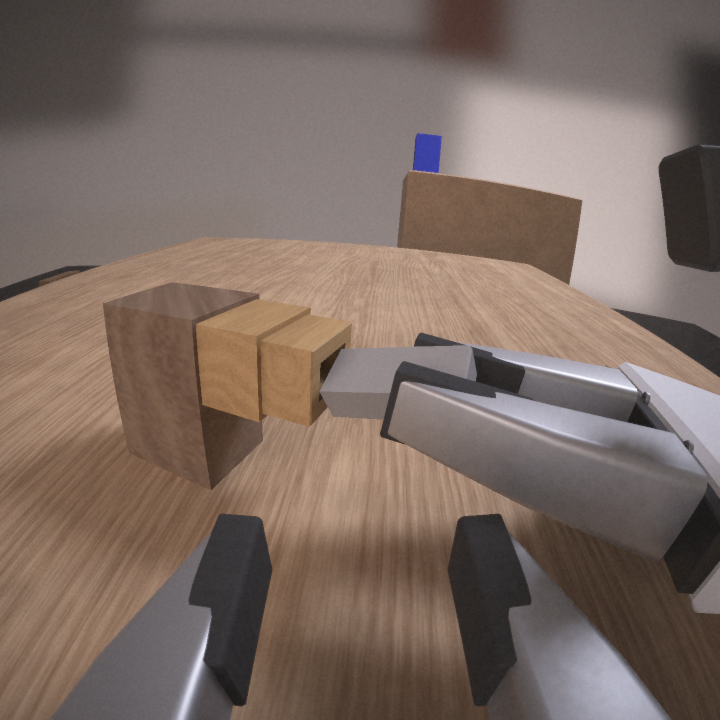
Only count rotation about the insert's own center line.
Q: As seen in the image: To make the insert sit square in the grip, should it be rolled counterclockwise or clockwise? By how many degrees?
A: 25 degrees clockwise
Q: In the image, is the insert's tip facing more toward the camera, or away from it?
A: Away
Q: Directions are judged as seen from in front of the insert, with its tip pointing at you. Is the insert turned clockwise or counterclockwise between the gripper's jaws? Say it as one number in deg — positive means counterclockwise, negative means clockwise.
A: -25
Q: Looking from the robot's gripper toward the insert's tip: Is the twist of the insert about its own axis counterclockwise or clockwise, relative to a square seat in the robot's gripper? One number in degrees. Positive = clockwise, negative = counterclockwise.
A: -25
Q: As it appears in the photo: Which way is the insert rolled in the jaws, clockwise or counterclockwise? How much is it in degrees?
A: 25 degrees counterclockwise
